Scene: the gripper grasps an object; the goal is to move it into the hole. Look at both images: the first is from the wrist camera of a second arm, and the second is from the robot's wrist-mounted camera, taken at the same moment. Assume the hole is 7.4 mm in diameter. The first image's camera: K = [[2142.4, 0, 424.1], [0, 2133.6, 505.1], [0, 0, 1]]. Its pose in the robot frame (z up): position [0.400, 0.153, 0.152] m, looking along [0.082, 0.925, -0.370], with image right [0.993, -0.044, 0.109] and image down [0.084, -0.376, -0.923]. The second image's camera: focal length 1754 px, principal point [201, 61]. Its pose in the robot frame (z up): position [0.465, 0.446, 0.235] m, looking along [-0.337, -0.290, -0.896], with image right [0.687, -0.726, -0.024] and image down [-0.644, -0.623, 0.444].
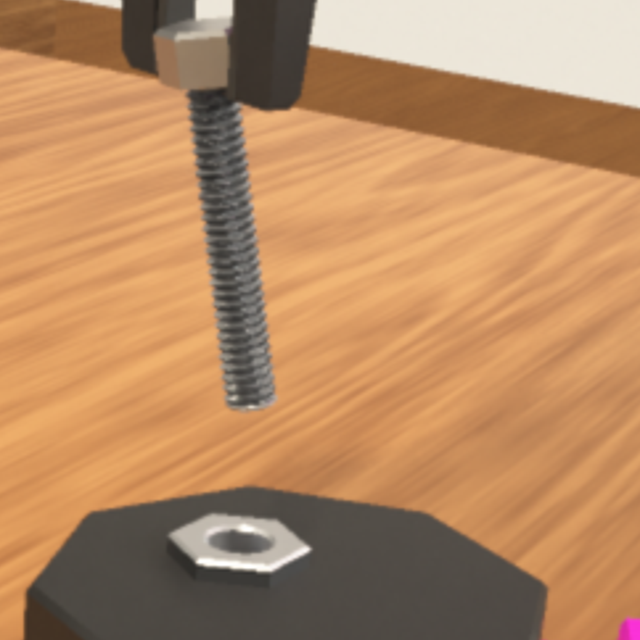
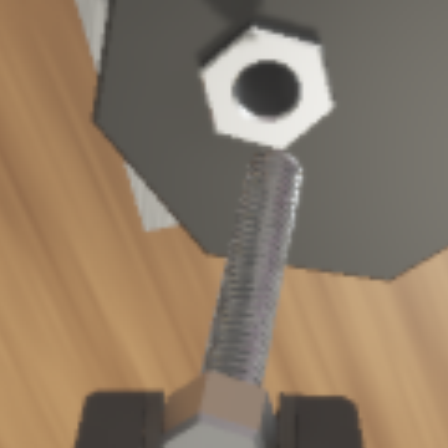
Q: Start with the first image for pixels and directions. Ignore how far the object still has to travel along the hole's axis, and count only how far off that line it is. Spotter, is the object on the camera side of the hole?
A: Yes
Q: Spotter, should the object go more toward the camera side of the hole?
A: No
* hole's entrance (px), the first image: [239, 539]
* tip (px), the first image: [251, 403]
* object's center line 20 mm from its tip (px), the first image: [229, 229]
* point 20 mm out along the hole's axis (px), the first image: [253, 374]
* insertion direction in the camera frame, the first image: [-0.11, 0.92, 0.37]
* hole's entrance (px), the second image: [267, 91]
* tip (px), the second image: [275, 169]
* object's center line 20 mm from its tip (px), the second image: [249, 294]
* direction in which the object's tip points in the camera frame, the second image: [0.16, -0.56, 0.81]
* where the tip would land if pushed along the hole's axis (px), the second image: [273, 96]
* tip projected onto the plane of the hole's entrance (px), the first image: [239, 542]
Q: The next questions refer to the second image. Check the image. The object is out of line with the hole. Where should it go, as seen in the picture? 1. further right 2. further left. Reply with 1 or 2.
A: 2
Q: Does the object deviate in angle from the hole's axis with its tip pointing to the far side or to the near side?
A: near side
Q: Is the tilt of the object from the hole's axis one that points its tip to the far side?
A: no
